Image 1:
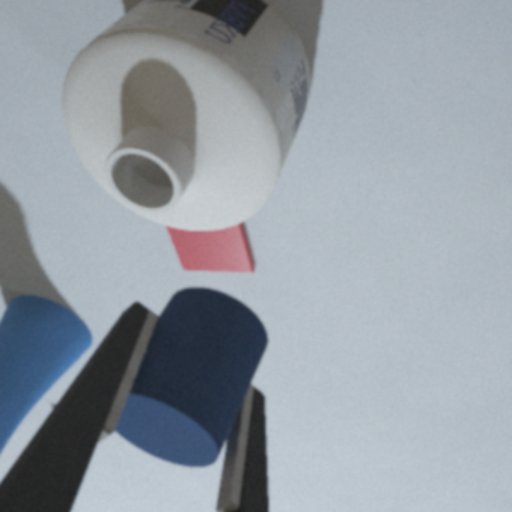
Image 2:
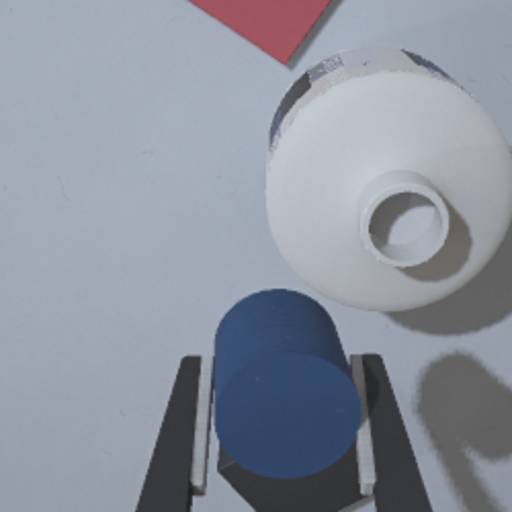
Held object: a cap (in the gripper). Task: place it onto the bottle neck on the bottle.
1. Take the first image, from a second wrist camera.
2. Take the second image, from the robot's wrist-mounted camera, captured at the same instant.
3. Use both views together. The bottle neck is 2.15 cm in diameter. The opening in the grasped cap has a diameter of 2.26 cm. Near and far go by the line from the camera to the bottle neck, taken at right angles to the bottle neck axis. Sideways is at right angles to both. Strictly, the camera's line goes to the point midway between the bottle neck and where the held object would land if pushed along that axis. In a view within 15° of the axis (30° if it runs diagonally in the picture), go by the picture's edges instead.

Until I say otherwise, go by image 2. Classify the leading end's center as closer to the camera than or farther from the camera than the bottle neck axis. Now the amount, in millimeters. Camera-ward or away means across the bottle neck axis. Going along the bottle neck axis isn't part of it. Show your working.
Image 2: leading end at (276, 345), bottle neck at (405, 227)
Image 1: leading end at (218, 324), bottle neck at (142, 182)
Let g be the gap along the axis, d the offset away from image 2's camera, and s the offset to the right in image 2
s ≈ -32.4 mm
In image 2 it looks 12.2 mm out along the axis: 0.4 g + 0.89 d + 0.2 s = 12.2
In image 1 it looks 17.1 mm out along the axis: 0.7 g - 0.71 d + 0.04 s = 17.1
Solving: g = 32.7 mm, d = 6.3 mm
Answer: farther, 6.3 mm
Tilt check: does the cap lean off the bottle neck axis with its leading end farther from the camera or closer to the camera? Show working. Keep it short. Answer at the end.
If it were straight, the cap would be seen about 30° from end-on
It's seen about 27° from end-on
Its rear end leans 30 - 27 = 3° closer to the camera, so its leading end points farther from the camera
Answer: farther
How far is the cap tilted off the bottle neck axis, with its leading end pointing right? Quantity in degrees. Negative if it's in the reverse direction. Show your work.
Leading end at (276, 345)
20 mm back along its center line: (284, 394)
If it were straight, that would be at (276, 401)
The difference has a component of 9.6 px right
At about 5.57 px/mm, that's 9.6 / 5.57 = 1.7 mm
Its rear end leans asin(1.7 / 20) = 5° that way, so its leading end points left
Answer: -5
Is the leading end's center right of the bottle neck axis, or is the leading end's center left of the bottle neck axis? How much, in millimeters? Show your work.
Leading end at (276, 345), bottle neck at (405, 227)
Gap along the axis ≈ 32.7 mm
Pushed straight on, it lands at (276, 276)
Its miss has a component of 136.8 px left
Scale that way ≈ 4.22 px/mm
Offset = 136.8 / 4.22 = 32.4 mm
Answer: left, 32.4 mm
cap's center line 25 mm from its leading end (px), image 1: (167, 417)
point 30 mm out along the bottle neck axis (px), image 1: (87, 257)
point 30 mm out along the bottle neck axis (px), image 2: (428, 282)
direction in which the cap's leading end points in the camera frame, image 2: [-0.08, -0.27, 0.96]
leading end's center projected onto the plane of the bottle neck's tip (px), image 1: (254, 234)
